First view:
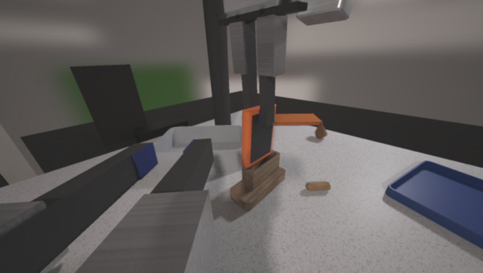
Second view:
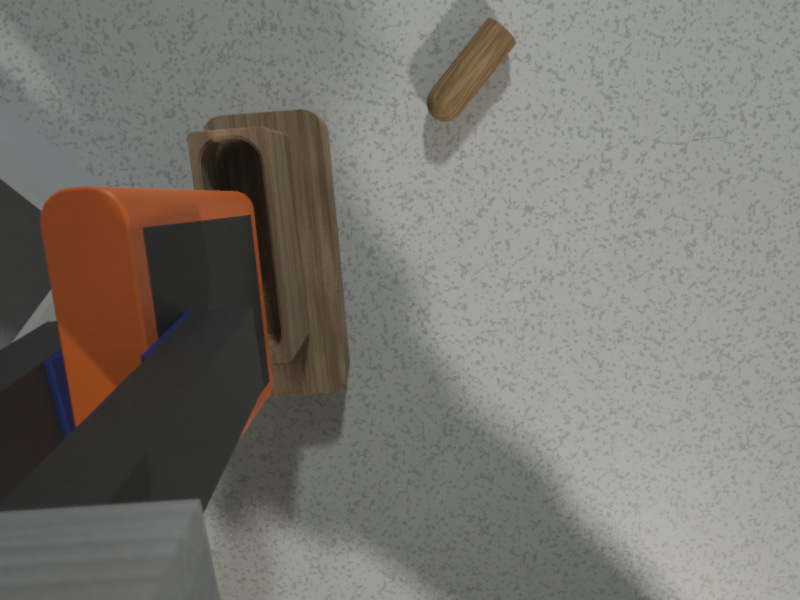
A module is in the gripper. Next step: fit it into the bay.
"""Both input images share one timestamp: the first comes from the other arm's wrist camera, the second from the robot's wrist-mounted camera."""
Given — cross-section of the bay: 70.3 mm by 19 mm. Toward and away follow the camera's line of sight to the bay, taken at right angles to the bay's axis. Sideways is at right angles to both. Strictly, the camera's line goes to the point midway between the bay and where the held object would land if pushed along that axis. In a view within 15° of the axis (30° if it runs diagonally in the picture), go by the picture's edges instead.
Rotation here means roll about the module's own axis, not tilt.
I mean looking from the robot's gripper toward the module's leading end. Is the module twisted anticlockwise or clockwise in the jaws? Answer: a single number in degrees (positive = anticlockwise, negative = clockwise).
0
